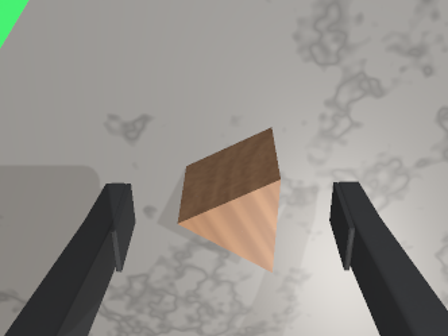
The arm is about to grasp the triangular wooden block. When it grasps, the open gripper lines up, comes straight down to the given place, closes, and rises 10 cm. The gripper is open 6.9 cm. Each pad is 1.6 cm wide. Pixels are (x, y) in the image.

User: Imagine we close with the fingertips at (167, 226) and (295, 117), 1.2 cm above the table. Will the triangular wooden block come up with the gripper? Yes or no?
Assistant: Yes
